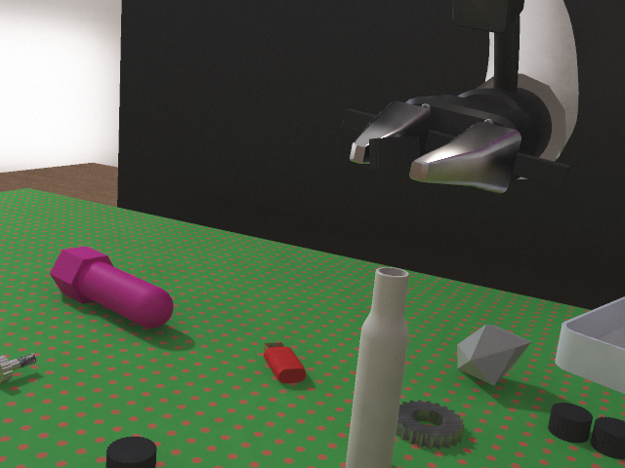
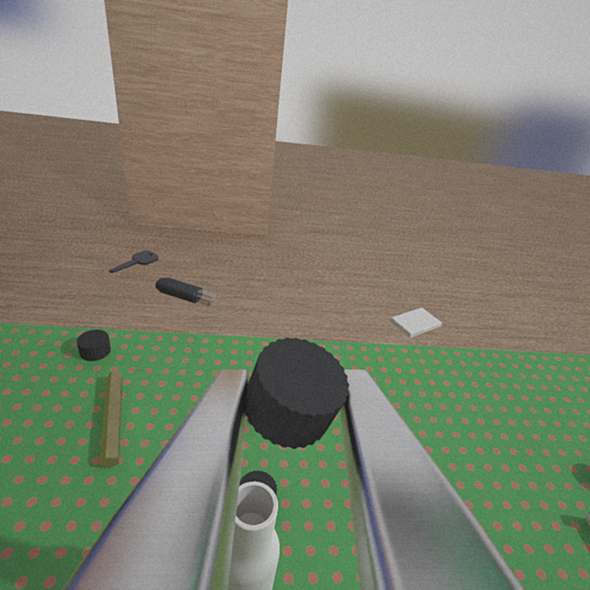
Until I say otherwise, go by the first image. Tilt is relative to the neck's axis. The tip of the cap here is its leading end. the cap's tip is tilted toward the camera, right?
yes
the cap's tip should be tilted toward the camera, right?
no
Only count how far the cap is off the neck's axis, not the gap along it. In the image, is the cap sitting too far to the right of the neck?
No
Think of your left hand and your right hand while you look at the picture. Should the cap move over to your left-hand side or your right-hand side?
It should move over to the right-hand side.
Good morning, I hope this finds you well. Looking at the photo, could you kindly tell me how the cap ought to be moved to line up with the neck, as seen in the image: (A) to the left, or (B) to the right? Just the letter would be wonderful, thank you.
B
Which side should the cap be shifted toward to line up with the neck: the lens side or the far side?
the lens side
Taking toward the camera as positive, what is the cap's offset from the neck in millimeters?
-2.4 mm
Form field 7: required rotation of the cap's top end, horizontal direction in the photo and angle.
Right, 9°
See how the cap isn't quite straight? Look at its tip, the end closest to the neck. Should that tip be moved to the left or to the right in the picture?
Left
